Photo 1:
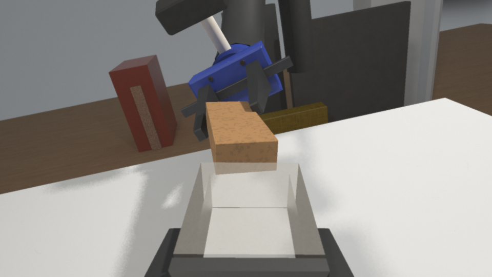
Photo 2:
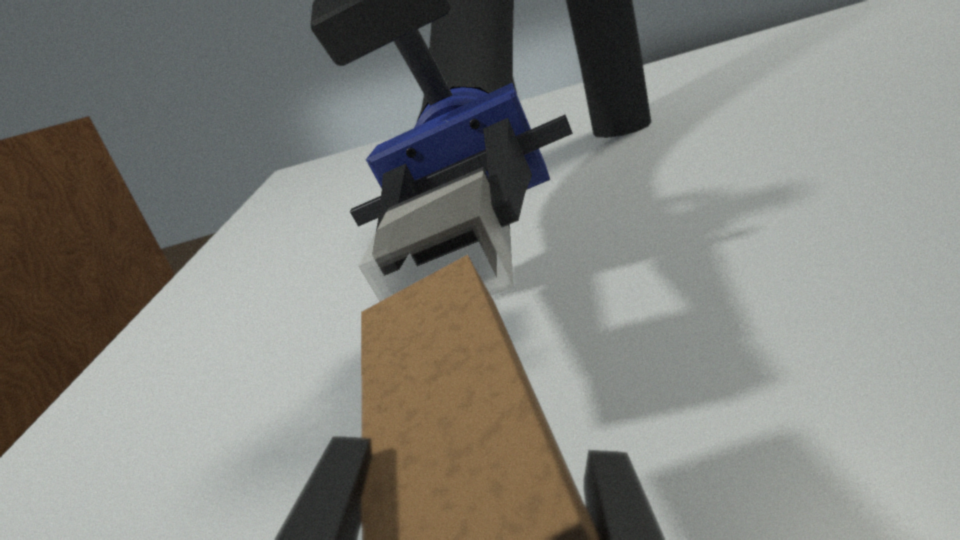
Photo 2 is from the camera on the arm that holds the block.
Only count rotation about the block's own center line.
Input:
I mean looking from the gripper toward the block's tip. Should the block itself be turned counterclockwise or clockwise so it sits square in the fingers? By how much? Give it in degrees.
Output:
29° clockwise

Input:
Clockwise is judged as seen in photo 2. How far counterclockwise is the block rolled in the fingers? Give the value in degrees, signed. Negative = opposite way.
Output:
29

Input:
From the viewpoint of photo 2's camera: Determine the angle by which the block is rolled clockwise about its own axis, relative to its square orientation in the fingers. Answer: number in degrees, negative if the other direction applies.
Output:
-29

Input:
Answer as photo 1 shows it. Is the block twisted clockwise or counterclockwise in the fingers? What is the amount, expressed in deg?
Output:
29° clockwise

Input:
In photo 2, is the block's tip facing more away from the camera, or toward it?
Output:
Away
